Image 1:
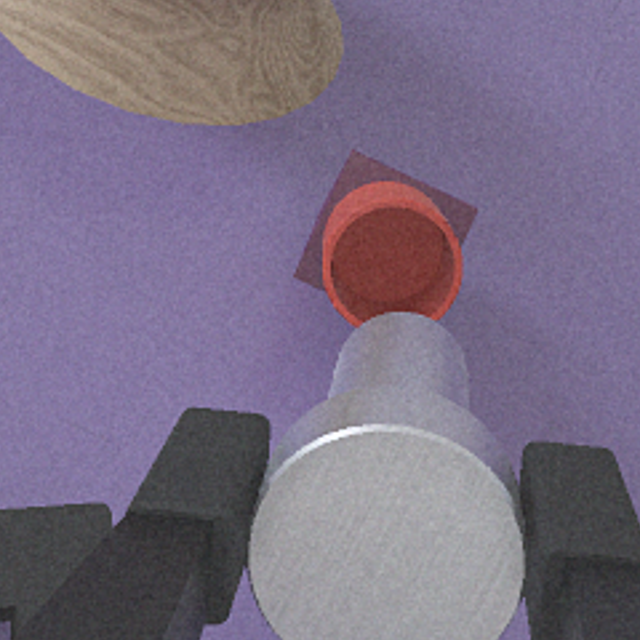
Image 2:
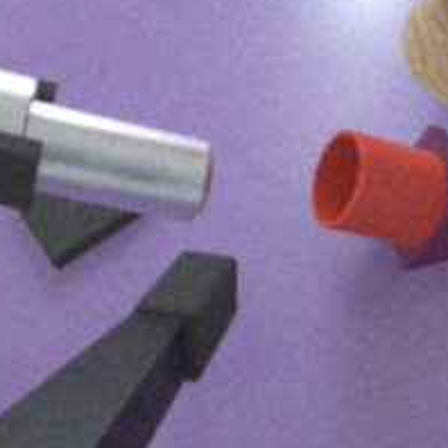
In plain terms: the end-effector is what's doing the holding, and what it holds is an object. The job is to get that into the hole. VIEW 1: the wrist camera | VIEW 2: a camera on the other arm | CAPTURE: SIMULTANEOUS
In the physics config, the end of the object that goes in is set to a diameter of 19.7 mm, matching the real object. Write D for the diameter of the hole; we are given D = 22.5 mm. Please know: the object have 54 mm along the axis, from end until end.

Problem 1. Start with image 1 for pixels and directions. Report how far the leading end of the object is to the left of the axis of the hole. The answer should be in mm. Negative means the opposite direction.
+0.4
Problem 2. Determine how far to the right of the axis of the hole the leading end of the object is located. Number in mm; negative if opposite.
-0.4
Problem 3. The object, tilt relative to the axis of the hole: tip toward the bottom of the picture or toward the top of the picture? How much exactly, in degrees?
Up, 4.0°
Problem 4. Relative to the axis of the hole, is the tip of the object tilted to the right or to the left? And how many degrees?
Right, 5.5°
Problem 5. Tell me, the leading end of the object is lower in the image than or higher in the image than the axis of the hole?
Lower
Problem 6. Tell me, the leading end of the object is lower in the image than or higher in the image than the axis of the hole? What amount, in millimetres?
Lower, 9.2 mm
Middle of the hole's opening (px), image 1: (393, 268)
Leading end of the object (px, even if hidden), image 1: (402, 370)
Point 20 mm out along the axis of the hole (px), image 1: (400, 293)
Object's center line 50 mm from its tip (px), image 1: (387, 541)
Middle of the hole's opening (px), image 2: (335, 178)
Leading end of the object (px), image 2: (203, 182)
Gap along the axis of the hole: 31.9 mm
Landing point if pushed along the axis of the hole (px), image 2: (322, 210)
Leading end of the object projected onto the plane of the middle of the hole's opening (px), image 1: (390, 318)
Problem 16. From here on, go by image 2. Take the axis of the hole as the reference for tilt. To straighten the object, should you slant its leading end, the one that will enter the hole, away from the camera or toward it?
away
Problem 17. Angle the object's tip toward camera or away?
away
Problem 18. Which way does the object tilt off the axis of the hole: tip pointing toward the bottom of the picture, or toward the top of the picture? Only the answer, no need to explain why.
Up
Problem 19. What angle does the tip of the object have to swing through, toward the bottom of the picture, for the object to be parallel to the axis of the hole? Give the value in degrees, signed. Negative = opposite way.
+2.3
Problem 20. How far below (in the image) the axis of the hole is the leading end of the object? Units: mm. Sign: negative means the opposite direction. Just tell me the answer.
+8.7
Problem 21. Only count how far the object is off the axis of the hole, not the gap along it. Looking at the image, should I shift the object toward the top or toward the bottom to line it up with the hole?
Shift it toward the top of the image.
